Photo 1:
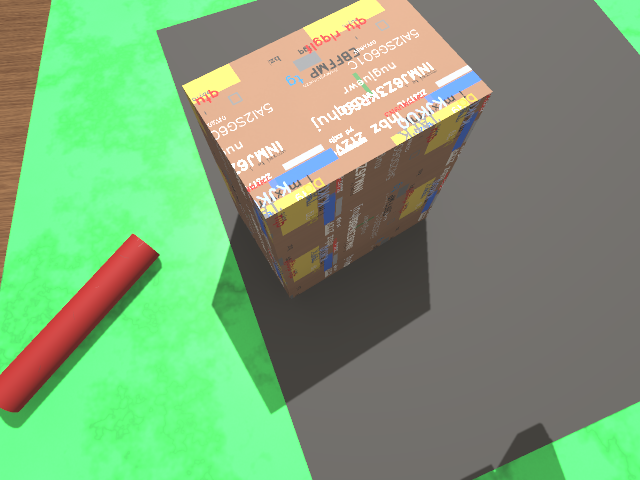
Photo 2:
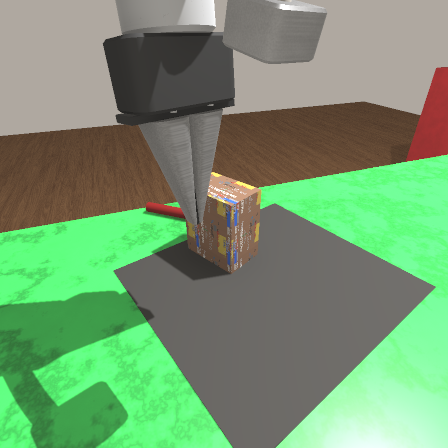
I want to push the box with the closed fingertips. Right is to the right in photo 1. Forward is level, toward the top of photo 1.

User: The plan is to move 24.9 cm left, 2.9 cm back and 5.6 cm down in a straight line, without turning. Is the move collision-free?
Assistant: Yes.
